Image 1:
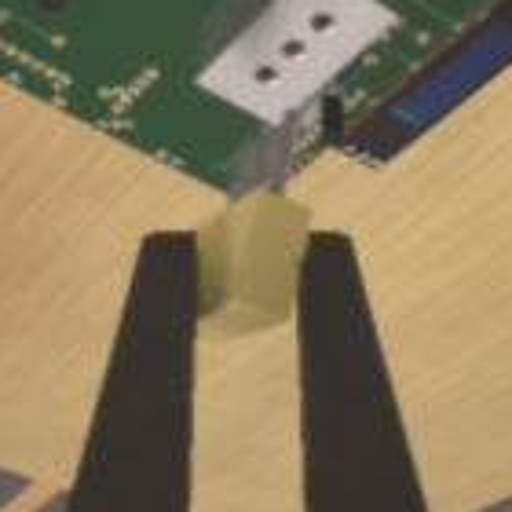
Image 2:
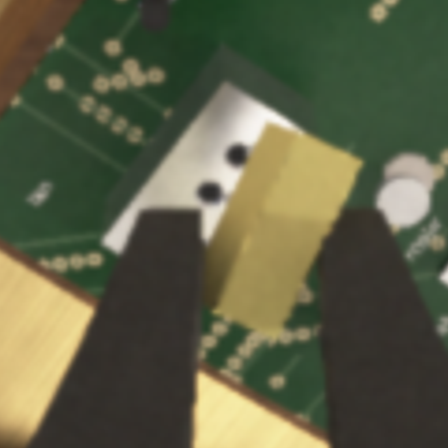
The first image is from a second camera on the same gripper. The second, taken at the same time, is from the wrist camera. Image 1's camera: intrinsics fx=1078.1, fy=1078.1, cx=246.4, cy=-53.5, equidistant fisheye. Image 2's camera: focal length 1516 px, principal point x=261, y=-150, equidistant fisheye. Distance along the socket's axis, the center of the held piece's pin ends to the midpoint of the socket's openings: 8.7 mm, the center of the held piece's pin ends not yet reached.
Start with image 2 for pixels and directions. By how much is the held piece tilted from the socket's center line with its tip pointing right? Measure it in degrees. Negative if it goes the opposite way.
-10.2
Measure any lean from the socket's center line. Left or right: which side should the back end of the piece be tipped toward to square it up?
Left
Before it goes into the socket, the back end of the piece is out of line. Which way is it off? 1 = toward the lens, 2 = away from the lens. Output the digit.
1
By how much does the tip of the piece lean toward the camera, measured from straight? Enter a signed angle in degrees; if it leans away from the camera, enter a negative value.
-17.0°
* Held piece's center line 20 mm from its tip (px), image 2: x=280, y=231
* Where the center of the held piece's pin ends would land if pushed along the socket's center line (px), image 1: x=273, y=71
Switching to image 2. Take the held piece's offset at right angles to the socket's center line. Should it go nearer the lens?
No
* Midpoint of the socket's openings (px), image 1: x=293, y=50
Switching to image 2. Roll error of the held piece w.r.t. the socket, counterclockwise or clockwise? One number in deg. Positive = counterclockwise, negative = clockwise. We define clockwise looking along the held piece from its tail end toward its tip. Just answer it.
+7.7
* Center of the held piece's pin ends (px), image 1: x=270, y=127
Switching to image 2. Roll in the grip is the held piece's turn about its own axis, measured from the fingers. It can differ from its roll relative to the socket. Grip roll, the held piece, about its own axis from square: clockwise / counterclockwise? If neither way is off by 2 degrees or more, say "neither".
Clockwise
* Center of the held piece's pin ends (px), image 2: x=234, y=200
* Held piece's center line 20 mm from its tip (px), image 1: x=230, y=302
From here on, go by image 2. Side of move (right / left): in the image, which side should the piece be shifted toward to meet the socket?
Left
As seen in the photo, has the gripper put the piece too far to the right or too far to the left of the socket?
It has put it too far to the right.
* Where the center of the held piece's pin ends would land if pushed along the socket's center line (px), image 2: x=231, y=163
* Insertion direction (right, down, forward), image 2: [-0.05, -0.21, 0.98]
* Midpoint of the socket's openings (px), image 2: x=209, y=194
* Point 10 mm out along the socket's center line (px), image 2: x=211, y=238
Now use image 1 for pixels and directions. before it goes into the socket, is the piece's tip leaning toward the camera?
yes
